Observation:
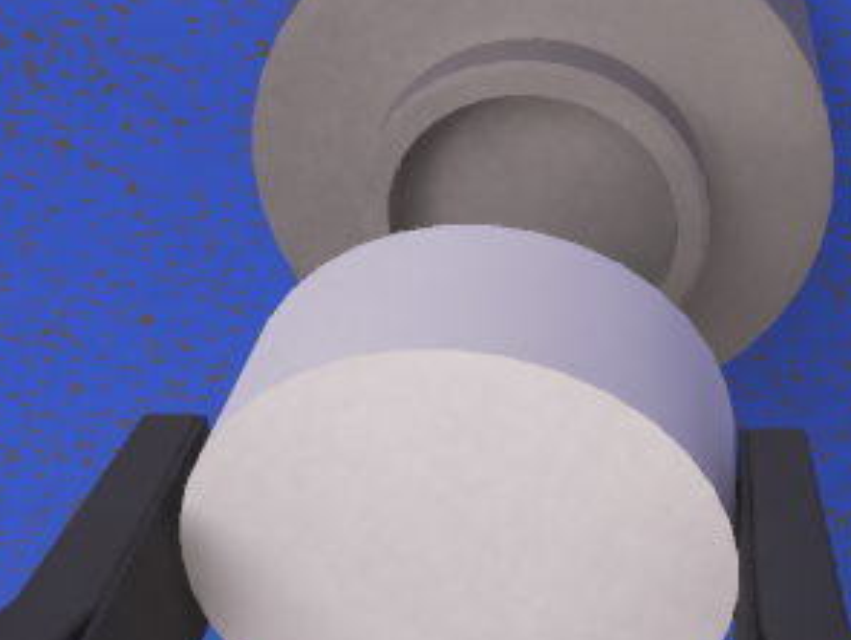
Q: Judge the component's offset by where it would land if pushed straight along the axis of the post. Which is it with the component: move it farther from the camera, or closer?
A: Move it closer to the camera, 1.9 mm.
